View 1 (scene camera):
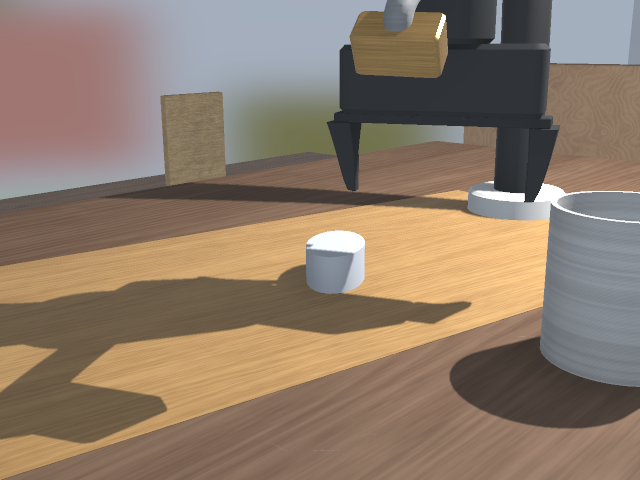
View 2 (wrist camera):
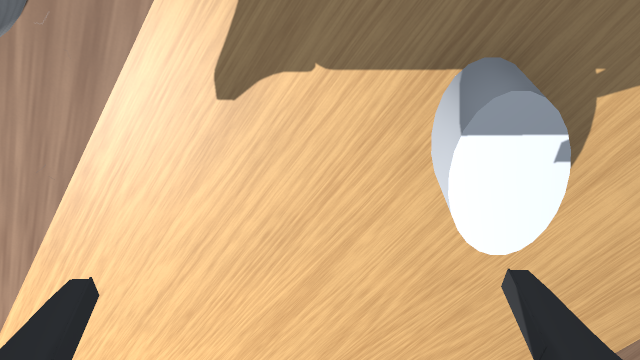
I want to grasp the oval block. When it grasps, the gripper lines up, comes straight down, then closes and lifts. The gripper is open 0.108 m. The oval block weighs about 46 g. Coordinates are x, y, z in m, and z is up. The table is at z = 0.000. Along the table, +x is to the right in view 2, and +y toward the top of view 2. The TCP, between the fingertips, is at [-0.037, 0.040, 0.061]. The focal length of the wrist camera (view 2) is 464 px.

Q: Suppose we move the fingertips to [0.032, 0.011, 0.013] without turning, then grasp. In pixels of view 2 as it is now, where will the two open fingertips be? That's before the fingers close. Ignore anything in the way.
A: [343, 232] and [617, 227]

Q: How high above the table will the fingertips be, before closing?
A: 0.013 m

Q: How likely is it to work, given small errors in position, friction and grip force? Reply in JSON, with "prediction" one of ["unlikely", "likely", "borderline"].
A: {"prediction": "borderline"}
